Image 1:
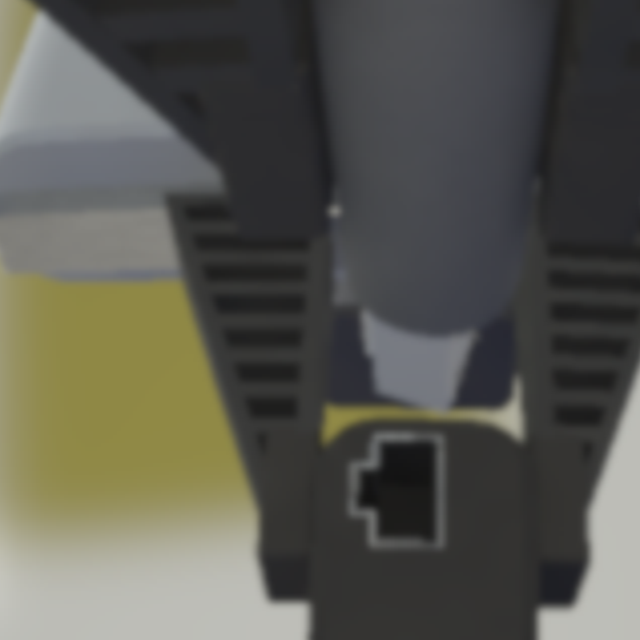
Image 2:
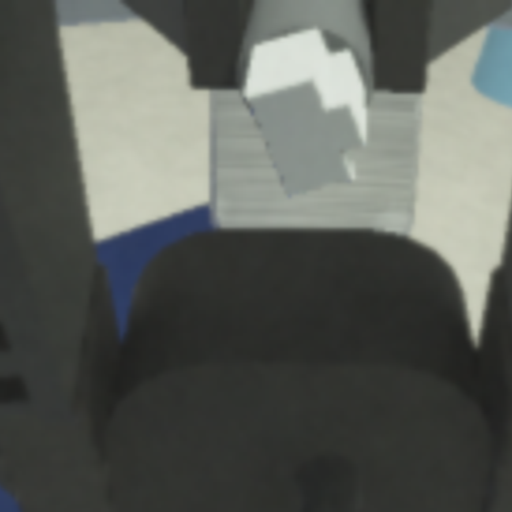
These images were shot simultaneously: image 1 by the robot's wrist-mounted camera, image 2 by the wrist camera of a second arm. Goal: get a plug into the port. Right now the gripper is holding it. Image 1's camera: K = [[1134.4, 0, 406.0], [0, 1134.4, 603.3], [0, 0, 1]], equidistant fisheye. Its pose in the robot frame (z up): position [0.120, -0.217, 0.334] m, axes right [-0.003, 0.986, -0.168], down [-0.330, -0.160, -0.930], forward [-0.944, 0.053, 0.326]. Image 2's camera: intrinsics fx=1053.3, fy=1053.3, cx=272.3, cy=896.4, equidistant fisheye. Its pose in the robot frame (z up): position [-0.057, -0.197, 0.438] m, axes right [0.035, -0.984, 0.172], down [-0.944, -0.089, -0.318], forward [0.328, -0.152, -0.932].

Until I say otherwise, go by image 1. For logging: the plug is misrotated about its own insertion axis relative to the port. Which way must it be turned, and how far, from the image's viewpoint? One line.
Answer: counterclockwise 19 degrees

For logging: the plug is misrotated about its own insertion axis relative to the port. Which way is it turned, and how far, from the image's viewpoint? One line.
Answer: clockwise 19 degrees

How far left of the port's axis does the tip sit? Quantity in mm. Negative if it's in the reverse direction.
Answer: -2

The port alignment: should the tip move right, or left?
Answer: Left

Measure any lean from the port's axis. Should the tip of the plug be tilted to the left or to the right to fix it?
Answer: The tip should be tilted to the left.

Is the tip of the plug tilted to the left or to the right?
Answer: The tip is tilted to the right.

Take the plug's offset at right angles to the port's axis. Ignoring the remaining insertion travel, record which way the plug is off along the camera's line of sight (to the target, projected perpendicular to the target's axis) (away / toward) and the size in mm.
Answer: Away, 5 mm
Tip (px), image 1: [433, 349]
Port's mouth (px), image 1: [407, 489]
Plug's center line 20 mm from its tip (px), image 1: [435, 228]
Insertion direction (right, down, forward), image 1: [-0.01, 0.25, 0.97]
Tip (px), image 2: [300, 138]
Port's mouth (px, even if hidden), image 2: [325, 317]
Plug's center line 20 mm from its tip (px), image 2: [306, 67]
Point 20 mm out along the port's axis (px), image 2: [322, 201]
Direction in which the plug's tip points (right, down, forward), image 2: [-0.05, 0.91, -0.41]
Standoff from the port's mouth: 24 mm
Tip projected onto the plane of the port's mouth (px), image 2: [300, 266]
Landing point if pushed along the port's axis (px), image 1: [426, 449]

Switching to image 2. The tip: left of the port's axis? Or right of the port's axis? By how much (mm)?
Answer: 2 mm left

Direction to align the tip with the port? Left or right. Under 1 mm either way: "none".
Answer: Right
